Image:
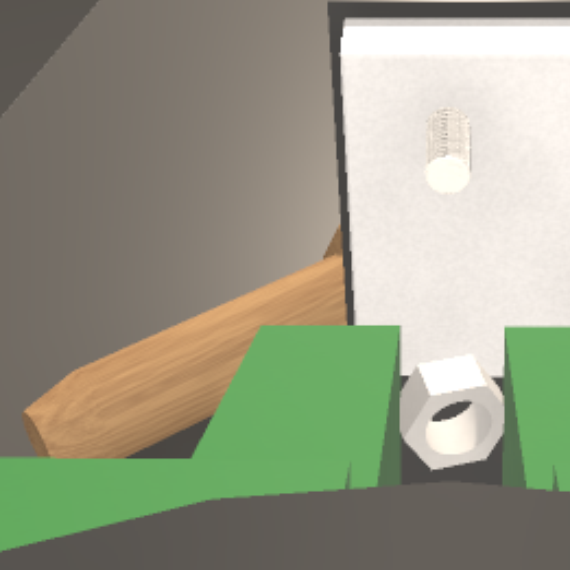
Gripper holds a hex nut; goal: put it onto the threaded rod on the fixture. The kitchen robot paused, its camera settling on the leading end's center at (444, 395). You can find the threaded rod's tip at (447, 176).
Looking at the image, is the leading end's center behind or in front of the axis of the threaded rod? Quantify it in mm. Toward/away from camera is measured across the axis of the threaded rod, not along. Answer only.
5.0 mm in front

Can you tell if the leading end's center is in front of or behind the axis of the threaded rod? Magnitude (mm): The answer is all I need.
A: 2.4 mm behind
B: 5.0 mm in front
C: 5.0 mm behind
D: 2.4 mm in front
B

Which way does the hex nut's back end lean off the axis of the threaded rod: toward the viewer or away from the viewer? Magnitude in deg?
3.6 deg toward

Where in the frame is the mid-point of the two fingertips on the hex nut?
(451, 407)

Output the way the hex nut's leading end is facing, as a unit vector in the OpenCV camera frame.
[-0.26, -0.55, 0.79]

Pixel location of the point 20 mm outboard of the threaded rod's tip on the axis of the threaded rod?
(447, 274)

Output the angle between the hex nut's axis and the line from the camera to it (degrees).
43.0

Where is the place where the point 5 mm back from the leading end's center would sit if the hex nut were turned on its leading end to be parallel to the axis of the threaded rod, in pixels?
(444, 431)

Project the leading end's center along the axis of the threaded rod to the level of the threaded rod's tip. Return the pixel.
(446, 143)

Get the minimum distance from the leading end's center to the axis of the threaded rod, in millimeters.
5.0
